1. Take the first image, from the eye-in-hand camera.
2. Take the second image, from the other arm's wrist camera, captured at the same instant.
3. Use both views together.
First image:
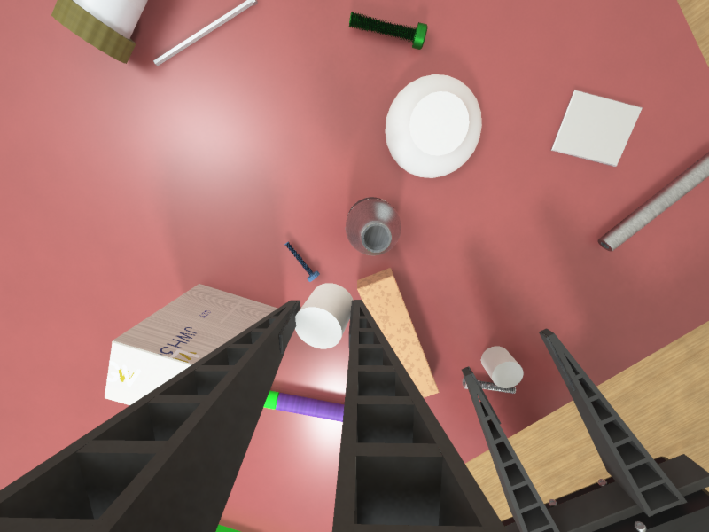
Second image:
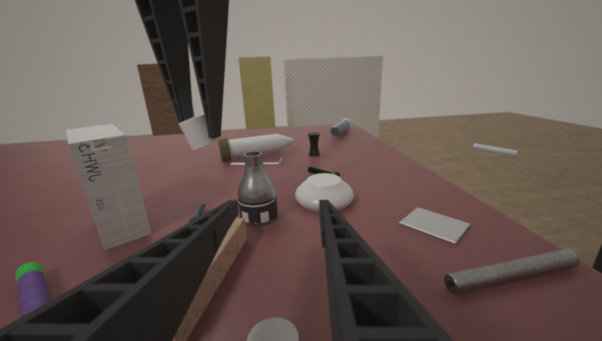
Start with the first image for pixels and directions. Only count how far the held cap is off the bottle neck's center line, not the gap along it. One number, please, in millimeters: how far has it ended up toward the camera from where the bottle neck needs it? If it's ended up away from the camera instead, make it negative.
-30 mm
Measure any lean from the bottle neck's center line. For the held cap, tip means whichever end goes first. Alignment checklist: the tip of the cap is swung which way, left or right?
right
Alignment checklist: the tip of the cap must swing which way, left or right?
left
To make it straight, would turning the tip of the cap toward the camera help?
No
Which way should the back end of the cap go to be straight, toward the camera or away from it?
Toward the camera, by 11.5°.
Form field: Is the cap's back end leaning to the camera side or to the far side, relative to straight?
The back end leans 11.5° to the far side.
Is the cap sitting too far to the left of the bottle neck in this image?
Yes
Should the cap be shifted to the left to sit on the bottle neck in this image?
No
